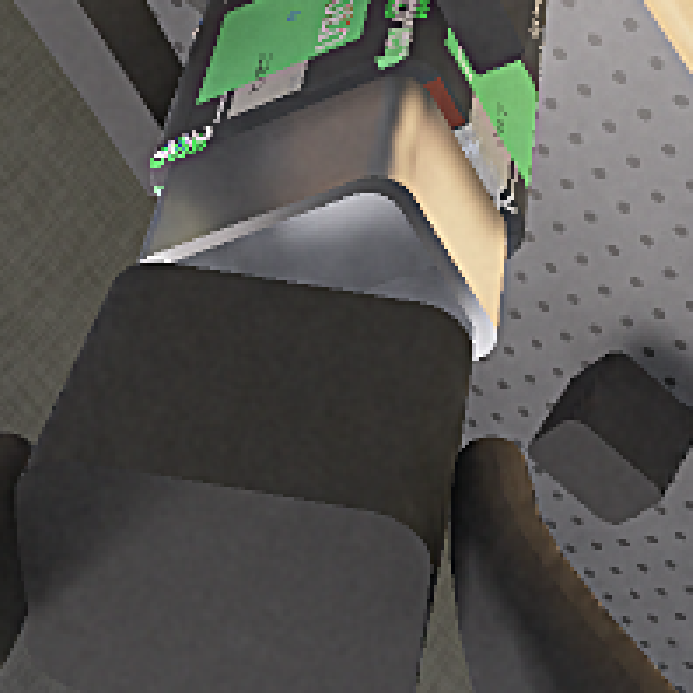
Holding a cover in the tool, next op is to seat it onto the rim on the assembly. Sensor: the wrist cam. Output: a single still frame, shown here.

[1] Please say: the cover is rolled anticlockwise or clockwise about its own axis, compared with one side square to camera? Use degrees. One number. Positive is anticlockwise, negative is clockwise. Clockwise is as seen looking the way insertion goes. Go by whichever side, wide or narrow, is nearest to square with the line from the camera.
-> 11

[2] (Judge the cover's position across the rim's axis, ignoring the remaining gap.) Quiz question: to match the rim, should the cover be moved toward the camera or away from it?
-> Toward it

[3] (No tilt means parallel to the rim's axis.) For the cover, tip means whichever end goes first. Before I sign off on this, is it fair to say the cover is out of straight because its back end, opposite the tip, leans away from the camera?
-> No

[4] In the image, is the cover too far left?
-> Yes

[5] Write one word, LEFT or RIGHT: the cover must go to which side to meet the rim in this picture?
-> RIGHT

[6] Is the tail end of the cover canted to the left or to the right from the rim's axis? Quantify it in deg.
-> 3° left

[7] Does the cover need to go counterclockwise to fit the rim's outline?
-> Yes

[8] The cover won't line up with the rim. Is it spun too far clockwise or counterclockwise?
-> It's spun 32° too far clockwise.

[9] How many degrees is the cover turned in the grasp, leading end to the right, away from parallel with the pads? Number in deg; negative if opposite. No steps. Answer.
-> 10

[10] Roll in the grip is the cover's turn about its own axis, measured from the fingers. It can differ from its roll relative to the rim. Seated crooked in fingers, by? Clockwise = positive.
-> +4°

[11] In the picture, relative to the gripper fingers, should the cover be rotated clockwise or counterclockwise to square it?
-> It should be rotated counterclockwise.

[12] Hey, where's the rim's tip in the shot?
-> (314,308)

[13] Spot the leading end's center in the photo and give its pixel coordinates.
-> (285,398)

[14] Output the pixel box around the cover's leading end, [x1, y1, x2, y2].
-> [108, 250, 481, 533]

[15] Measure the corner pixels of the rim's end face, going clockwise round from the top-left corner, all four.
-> (119,267), (395,165), (509,349), (245,431)

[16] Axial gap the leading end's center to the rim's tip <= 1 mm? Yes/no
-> No

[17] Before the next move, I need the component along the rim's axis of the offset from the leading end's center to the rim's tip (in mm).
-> 13.4

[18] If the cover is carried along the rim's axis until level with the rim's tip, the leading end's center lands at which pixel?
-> (302,319)
